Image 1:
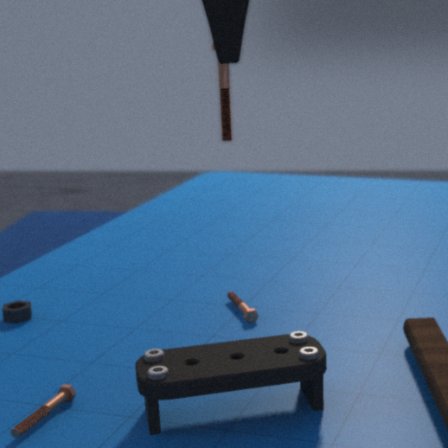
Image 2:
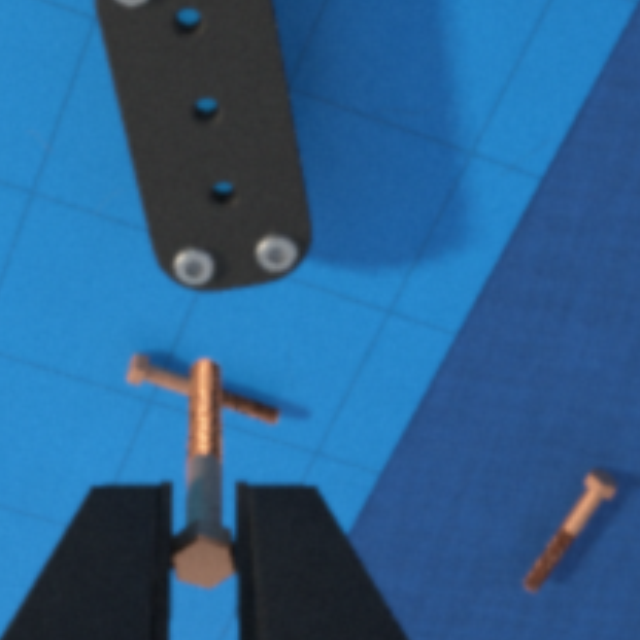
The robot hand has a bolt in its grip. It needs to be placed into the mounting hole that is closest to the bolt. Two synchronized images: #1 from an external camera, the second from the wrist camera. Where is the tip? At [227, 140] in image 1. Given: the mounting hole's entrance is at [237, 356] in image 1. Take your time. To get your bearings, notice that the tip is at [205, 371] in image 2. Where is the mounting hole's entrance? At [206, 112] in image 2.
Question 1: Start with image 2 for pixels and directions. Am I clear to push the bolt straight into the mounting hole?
Yes. It's lined up and straight, so slide it straight in.
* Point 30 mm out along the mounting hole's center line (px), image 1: [232, 254]
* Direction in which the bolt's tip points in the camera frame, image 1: [0.02, 0.96, 0.26]
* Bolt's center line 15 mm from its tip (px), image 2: [204, 476]
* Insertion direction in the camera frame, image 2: [0.00, -0.44, 0.90]
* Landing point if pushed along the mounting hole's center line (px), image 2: [205, 112]
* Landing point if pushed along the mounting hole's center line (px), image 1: [237, 356]
